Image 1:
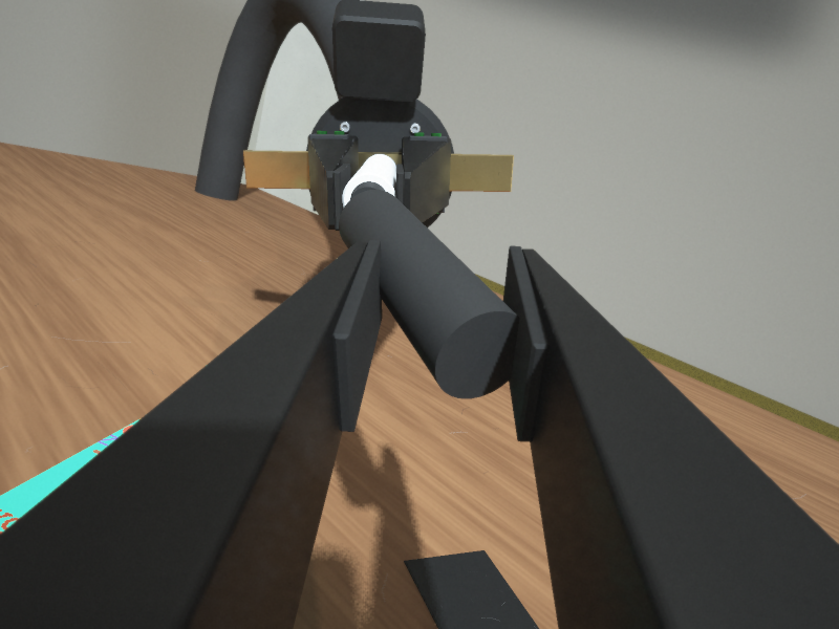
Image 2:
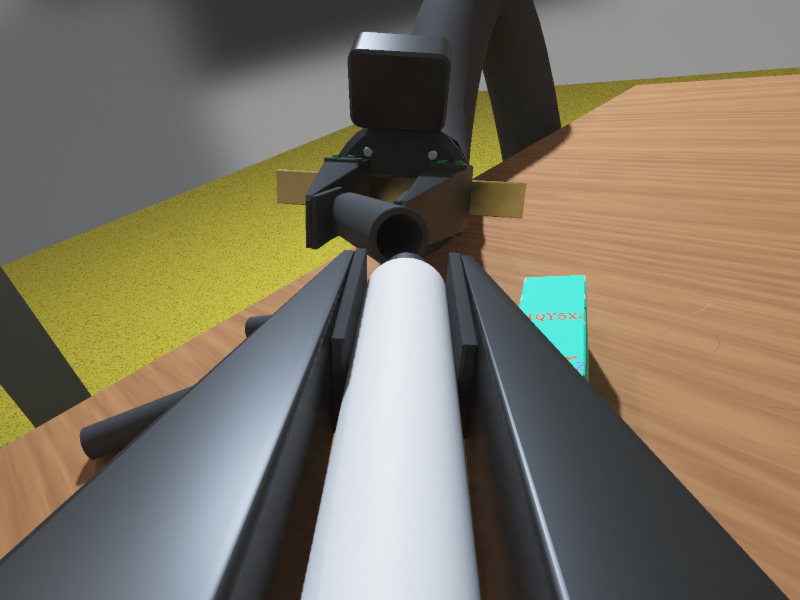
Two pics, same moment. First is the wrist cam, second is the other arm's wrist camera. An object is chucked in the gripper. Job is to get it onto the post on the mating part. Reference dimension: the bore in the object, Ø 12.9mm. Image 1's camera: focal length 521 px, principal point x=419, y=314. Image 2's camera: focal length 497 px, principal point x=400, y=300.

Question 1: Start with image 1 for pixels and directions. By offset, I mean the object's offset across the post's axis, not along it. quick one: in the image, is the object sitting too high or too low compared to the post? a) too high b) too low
b

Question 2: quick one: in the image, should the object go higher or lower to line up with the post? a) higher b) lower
a

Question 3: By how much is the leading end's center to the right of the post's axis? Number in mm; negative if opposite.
2.3

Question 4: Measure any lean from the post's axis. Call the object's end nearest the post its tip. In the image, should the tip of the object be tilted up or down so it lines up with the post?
down

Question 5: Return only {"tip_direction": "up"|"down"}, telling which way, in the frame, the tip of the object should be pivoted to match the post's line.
{"tip_direction": "down"}

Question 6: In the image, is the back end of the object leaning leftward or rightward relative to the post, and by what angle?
Rightward, 20°

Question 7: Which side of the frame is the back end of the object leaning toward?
Right

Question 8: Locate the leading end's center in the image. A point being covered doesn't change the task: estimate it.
x=372, y=222

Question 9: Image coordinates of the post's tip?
x=366, y=208

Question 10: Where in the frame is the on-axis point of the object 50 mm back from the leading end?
x=463, y=332

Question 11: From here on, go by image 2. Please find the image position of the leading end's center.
x=399, y=238

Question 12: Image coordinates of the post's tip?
x=407, y=262

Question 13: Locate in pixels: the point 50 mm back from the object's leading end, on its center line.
x=354, y=217

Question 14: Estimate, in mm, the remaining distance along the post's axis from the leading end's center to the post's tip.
17.3 mm

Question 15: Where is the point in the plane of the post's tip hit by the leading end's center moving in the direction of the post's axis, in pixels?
x=397, y=264

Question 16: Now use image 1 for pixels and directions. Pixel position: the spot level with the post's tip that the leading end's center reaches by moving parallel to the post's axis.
x=374, y=211
